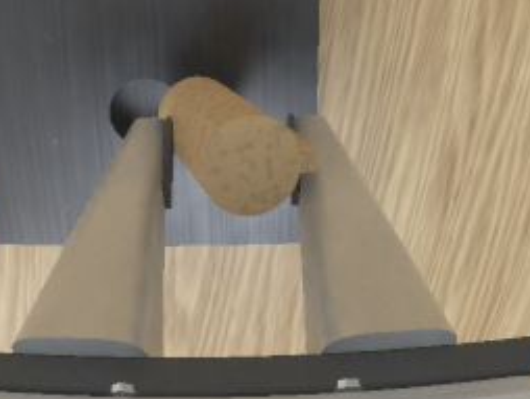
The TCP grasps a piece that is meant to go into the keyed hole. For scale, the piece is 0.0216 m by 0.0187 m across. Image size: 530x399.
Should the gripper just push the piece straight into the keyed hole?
No. Swing the piece's back end 12 degrees to the left and 14 degrees further from the camera, pivoting on its tip. Move the piece 12.3 mm to the left and 6.1 mm further from the camera. Then guide it straight in.
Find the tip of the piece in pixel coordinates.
(197, 115)
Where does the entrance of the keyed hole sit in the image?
(146, 114)
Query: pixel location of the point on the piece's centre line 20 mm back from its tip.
(217, 134)
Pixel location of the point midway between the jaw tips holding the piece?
(230, 124)
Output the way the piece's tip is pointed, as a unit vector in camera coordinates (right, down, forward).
[-0.27, -0.16, 0.95]
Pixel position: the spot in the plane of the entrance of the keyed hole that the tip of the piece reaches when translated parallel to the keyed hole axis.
(198, 100)
